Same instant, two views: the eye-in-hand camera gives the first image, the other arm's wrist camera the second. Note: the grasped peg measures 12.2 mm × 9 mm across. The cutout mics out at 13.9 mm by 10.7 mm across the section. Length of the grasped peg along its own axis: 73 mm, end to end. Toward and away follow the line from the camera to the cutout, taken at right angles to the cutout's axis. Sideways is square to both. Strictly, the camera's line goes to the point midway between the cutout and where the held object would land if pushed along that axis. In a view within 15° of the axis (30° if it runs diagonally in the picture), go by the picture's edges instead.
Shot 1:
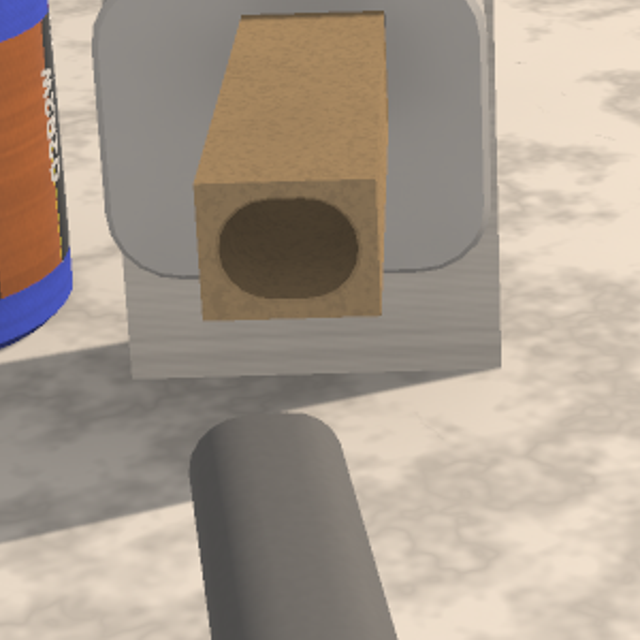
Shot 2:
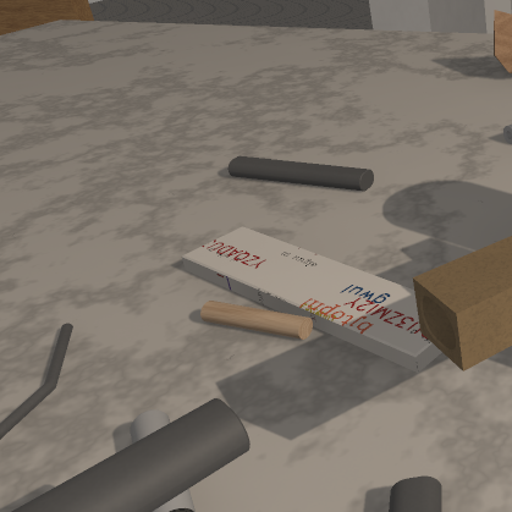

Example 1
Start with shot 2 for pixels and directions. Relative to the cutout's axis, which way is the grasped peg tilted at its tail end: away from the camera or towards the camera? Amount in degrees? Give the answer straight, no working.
towards, 8°
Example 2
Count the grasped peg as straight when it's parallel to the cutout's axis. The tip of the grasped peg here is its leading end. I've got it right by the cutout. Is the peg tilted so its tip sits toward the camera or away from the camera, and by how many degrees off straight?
Tip away from the camera, 8°
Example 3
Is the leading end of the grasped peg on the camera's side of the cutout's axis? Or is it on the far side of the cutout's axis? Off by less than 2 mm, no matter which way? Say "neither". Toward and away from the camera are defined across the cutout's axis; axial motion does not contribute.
neither
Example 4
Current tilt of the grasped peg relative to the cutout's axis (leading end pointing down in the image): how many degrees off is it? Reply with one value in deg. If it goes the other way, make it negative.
-6
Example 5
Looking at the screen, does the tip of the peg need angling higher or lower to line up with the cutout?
Lower
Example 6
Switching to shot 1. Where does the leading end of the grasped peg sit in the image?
(266, 463)
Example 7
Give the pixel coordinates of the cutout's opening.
(288, 250)
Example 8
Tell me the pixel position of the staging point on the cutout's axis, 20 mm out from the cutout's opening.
(274, 341)
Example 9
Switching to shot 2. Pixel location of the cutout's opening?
(437, 323)
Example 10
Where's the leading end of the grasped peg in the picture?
(232, 423)
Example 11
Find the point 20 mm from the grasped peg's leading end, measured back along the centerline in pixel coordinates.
(109, 496)
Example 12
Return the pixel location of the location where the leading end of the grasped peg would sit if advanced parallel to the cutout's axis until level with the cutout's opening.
(439, 324)
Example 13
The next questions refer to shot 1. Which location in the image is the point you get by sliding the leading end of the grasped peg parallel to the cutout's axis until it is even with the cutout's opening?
(296, 247)
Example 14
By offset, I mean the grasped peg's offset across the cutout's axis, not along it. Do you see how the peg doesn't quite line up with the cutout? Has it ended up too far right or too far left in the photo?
It's ended up too far right.
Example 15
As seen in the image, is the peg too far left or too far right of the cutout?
Too far right
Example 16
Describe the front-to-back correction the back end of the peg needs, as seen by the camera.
Leaning away from the camera
